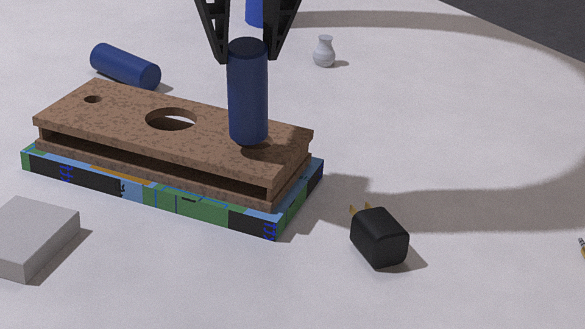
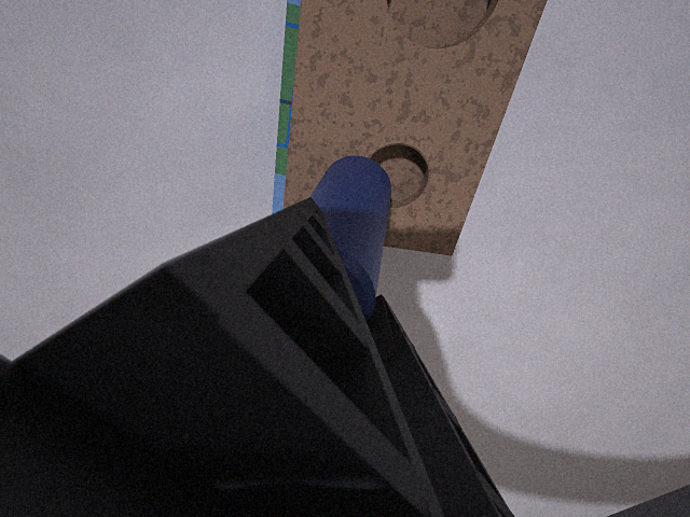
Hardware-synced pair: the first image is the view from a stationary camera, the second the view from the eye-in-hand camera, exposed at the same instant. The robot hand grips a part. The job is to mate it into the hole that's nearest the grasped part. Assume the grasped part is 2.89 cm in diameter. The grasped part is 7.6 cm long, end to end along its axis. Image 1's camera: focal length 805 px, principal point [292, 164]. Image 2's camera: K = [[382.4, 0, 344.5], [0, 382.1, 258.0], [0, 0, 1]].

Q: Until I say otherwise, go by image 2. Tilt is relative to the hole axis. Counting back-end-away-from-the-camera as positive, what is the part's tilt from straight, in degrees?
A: -3 degrees

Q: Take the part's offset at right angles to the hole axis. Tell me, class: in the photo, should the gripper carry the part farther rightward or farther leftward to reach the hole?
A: It should carry it farther rightward.

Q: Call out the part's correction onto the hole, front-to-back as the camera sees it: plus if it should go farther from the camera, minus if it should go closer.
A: +5 mm

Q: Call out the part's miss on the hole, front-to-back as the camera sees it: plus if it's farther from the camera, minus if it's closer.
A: -5 mm

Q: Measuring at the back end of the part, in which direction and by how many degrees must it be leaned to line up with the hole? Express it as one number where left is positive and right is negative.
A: -9°

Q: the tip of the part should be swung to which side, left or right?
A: left
